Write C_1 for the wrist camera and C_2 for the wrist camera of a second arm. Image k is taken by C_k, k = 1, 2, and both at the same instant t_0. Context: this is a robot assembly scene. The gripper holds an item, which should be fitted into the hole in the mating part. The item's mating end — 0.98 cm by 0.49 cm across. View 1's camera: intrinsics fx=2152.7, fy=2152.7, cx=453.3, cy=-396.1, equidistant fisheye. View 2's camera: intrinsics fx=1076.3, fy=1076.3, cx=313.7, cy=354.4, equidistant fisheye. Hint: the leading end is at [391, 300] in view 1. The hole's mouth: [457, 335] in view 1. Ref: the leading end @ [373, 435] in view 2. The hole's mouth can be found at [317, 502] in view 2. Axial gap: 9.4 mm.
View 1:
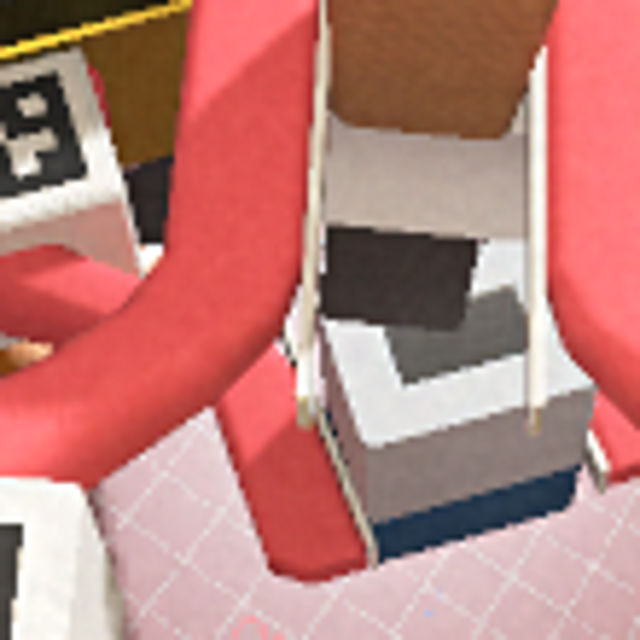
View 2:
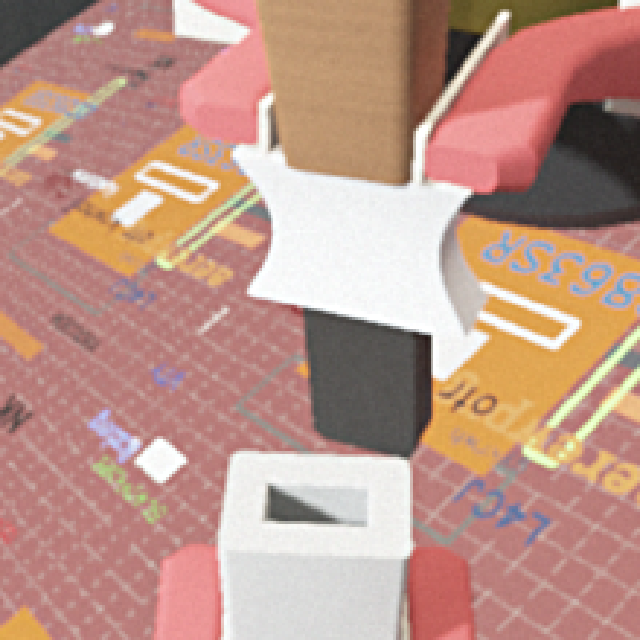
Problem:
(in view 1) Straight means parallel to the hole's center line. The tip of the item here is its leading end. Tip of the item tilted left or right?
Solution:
Left
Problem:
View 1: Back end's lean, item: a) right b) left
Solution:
a
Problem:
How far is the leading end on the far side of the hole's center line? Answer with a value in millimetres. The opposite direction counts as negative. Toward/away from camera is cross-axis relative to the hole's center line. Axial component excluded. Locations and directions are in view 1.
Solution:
-1.6
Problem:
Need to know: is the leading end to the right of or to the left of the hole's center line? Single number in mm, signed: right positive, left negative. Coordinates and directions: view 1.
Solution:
-4.8
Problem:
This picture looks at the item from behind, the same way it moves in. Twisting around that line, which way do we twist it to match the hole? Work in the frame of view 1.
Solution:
Counterclockwise.
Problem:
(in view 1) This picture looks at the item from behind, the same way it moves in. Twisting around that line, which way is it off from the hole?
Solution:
Clockwise.
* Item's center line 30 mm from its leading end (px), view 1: [426, 68]
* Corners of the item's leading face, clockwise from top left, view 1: [333, 267], [452, 279], [449, 332], [328, 320]
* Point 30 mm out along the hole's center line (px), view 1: [471, 137]
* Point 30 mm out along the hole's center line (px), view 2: [320, 243]
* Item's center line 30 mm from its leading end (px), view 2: [361, 143]
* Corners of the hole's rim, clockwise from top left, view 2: [267, 481], [369, 485], [369, 524], [263, 520]
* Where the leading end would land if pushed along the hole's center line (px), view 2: [369, 504]
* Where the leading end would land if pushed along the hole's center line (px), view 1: [390, 353]
